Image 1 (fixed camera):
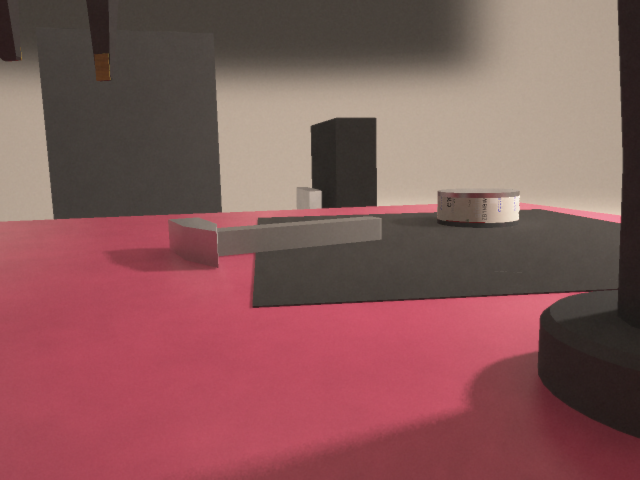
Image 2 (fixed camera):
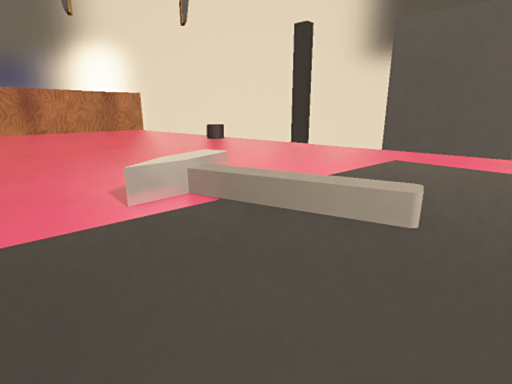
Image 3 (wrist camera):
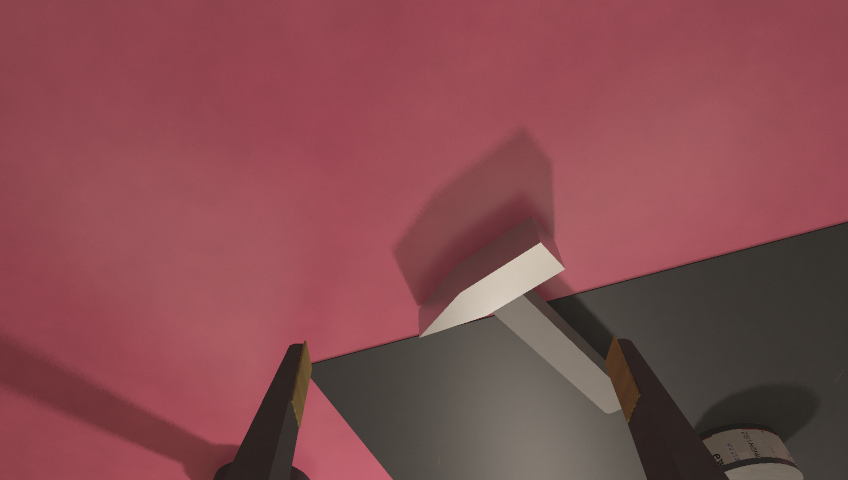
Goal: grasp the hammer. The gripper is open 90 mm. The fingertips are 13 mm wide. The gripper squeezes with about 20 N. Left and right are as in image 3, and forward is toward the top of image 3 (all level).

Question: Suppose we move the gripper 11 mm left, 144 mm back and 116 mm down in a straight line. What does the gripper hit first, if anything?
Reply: Nothing
